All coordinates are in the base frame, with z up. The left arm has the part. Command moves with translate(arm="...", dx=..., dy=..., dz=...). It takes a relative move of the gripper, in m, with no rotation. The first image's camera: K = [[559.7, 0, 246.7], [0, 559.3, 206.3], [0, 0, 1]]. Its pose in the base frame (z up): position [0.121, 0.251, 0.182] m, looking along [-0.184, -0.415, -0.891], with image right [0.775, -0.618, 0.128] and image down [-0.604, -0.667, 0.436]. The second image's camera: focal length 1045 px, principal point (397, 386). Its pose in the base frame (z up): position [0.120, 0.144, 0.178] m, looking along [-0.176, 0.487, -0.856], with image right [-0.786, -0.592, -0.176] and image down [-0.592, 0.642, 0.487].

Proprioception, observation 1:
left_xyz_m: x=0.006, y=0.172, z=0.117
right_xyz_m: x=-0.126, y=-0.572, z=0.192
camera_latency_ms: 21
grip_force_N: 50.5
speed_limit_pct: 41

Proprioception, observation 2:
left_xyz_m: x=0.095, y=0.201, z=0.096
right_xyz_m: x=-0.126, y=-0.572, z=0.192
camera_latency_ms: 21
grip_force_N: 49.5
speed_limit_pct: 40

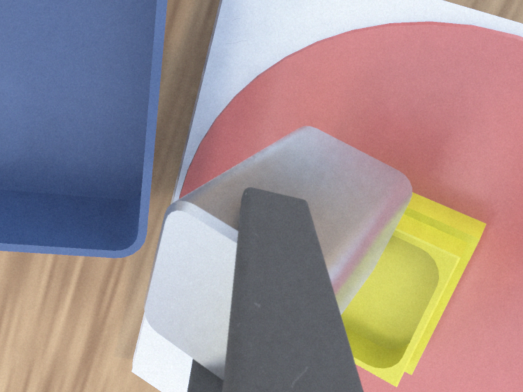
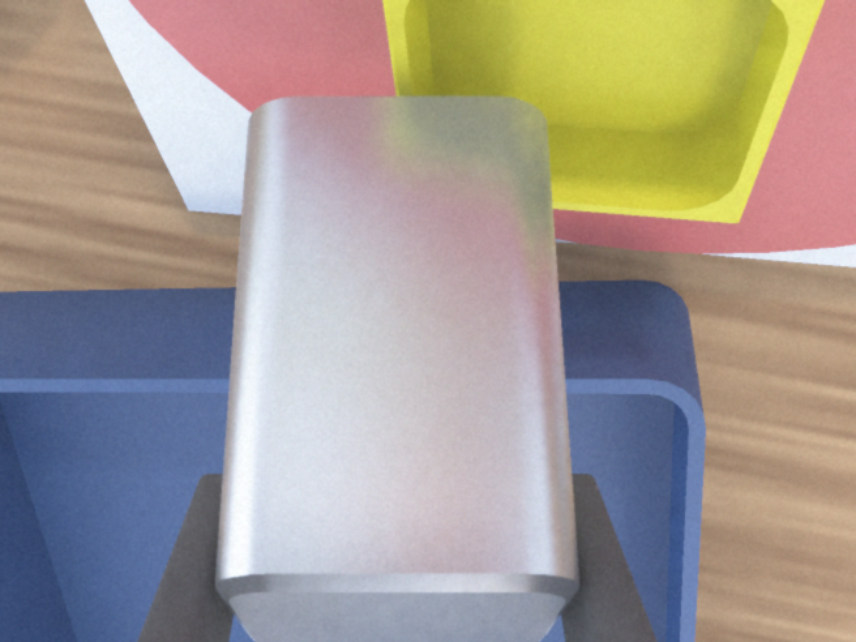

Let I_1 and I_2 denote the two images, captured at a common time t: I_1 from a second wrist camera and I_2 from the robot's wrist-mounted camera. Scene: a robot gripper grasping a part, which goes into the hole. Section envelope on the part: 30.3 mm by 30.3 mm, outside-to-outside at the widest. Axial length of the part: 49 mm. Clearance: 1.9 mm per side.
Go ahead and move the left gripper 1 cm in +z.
translate(arm="left", dx=0.000, dy=0.000, dz=0.010)
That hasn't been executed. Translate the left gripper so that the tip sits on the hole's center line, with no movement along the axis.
translate(arm="left", dx=-0.010, dy=-0.019, dz=0.007)
